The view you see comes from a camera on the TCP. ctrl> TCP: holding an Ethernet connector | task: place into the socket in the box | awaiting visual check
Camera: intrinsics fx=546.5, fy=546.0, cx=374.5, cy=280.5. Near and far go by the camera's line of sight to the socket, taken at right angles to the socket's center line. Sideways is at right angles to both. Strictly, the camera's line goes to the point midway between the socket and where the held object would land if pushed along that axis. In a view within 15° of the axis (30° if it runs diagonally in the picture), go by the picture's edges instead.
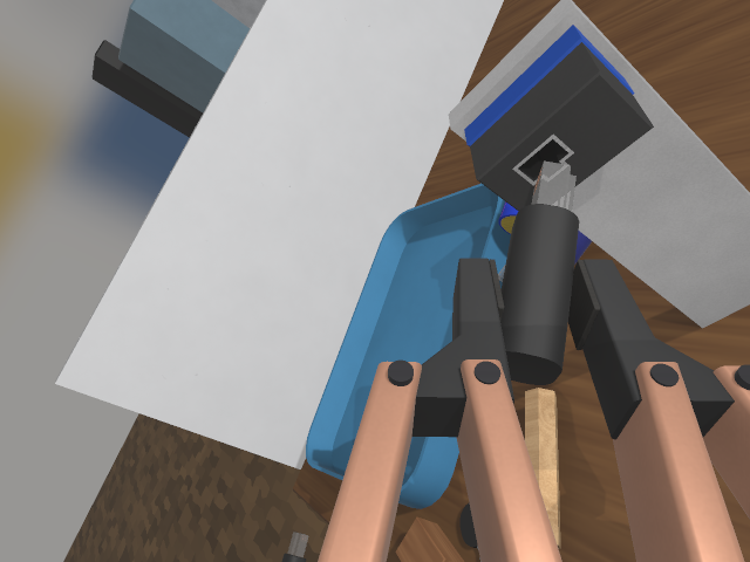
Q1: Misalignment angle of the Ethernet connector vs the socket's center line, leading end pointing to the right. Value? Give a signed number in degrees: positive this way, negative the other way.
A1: 20
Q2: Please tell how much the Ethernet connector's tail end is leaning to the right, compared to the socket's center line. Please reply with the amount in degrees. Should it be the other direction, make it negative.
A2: -20
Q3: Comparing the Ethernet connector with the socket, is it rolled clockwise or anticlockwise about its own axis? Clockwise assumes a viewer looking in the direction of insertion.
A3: Anticlockwise
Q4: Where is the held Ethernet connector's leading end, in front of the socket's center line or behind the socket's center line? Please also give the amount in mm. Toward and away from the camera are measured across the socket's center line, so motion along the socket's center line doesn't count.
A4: 0 mm
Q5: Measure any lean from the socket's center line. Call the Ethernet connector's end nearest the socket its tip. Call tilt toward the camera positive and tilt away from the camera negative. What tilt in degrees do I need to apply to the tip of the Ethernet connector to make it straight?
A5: -8°
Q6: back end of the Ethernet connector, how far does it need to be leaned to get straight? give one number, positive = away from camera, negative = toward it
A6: -8°
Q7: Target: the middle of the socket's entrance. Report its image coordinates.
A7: (543, 160)
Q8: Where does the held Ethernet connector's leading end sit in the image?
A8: (551, 177)
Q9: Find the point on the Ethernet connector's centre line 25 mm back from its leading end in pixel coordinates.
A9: (539, 258)
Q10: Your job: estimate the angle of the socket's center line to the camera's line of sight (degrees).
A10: 36°
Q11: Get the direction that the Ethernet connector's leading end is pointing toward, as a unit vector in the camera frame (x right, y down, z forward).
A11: [0.26, -0.85, 0.45]
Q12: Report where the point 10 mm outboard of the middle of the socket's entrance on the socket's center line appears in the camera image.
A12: (550, 182)
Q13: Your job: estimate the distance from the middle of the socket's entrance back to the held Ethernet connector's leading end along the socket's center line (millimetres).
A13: 9 mm
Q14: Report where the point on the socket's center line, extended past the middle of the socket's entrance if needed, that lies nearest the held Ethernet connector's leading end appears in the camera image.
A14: (549, 179)
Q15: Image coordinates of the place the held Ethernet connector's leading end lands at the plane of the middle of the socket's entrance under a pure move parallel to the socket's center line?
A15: (545, 158)
